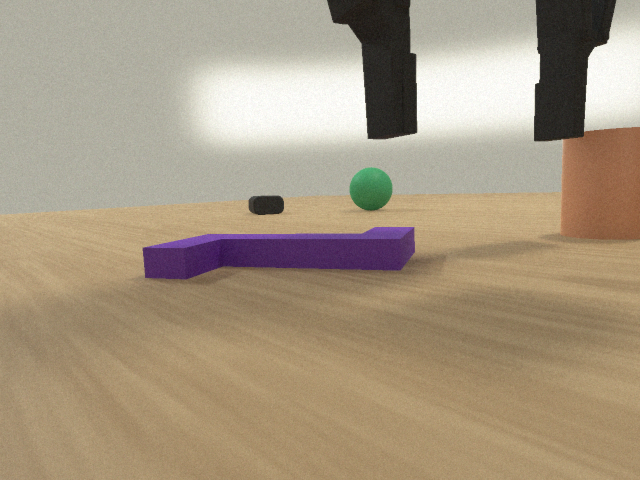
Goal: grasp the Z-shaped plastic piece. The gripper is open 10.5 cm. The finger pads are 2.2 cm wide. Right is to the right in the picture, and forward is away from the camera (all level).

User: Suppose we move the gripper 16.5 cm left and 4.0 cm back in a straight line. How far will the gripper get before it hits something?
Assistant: All the way
